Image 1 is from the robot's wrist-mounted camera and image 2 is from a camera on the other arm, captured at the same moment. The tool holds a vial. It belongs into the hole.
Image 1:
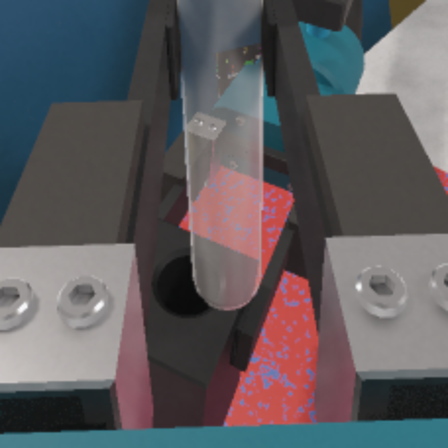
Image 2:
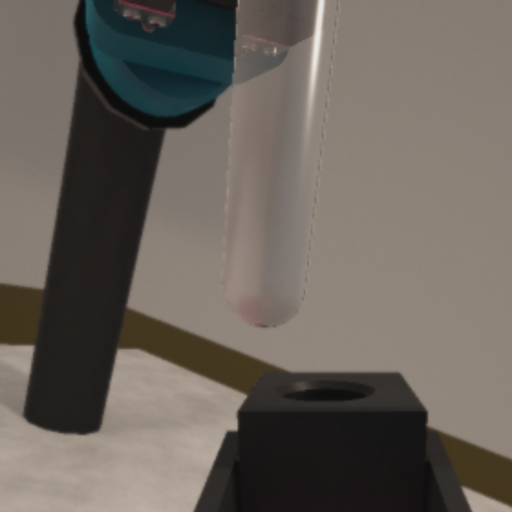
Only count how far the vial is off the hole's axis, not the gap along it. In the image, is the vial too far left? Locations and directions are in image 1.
No

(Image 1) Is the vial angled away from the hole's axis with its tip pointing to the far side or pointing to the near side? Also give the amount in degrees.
8.5° to the near side

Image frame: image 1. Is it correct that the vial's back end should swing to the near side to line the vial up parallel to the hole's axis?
yes

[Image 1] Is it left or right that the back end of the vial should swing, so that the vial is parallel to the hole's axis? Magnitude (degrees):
5.2° right

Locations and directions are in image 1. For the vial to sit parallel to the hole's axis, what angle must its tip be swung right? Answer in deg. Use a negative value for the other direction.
-5.2

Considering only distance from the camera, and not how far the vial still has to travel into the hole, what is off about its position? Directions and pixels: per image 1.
It is too close to the camera
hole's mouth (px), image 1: (188, 281)
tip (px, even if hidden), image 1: (227, 294)
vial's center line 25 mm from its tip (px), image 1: (226, 238)
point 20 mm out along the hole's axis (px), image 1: (190, 248)
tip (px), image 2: (261, 326)
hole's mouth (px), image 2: (324, 390)
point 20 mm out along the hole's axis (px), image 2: (324, 312)
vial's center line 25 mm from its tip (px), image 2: (269, 227)
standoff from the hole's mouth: 15.8 mm
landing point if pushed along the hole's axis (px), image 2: (263, 384)
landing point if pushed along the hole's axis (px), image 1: (224, 320)

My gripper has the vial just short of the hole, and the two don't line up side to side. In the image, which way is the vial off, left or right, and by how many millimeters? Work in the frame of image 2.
Left, 16.6 mm

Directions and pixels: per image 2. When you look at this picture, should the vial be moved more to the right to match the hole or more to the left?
right
